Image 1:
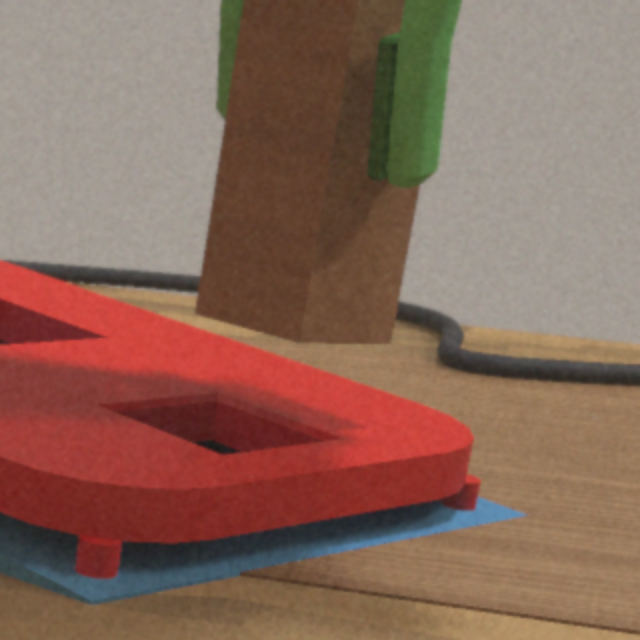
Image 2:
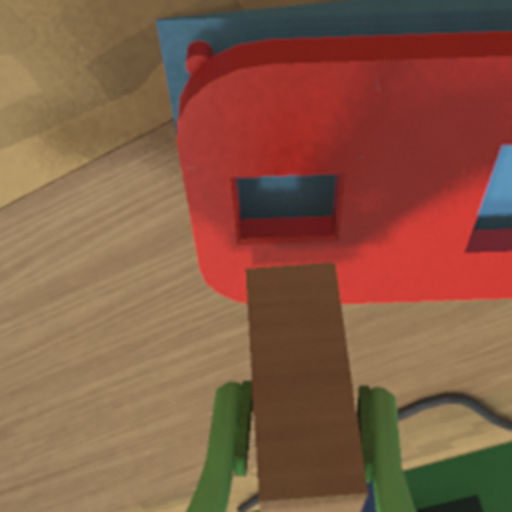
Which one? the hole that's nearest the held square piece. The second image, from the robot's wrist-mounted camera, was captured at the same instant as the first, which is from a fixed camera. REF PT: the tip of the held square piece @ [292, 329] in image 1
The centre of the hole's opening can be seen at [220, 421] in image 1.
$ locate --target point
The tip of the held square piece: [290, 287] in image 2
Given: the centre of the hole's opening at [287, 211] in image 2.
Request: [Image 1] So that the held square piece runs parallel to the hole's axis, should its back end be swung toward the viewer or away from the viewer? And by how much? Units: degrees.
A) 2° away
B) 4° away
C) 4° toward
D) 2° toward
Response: C
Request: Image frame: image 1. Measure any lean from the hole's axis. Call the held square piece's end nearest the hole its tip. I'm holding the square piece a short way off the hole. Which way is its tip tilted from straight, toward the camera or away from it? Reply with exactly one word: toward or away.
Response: toward
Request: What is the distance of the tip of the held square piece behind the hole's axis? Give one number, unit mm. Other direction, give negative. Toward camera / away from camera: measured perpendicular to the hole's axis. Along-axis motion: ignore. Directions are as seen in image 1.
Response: 9
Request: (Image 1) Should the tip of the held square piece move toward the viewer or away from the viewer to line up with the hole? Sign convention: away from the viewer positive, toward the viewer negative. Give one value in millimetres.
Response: -9
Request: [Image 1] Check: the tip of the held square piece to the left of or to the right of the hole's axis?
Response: Right
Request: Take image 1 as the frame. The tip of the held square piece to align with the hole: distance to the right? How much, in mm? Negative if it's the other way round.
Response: -8
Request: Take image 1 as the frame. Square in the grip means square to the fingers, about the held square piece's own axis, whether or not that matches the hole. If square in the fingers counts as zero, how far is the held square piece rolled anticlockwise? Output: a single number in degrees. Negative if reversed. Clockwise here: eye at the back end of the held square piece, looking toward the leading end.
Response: -1
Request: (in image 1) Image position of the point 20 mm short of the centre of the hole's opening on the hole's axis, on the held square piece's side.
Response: [243, 273]
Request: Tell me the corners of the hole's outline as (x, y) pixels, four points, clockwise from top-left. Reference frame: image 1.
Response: [106, 406], [218, 394], [334, 437], [222, 452]
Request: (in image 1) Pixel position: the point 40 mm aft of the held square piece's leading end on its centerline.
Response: [345, 24]
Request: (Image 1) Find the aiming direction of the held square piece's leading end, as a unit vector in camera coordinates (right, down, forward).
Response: [-0.15, 0.95, 0.26]
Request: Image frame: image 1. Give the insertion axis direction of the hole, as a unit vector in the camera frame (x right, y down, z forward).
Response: [-0.13, 0.93, 0.33]
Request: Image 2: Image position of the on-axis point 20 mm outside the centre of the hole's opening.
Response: [292, 289]
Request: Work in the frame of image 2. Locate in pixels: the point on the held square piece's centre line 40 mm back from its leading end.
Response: [307, 471]
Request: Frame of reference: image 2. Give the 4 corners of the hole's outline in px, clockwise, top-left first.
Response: [235, 180], [340, 176], [334, 239], [240, 242]
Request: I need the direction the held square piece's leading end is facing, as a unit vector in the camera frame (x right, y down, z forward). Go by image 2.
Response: [-0.07, -0.84, 0.54]
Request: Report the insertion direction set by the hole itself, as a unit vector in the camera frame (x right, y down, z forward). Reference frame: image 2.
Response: [-0.03, -0.81, 0.59]
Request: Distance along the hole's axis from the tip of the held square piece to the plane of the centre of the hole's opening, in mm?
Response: 12 mm
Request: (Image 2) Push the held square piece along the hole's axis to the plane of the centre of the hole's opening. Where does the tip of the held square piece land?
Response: [287, 242]
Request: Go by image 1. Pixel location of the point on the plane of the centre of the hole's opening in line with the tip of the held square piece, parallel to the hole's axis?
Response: [278, 415]
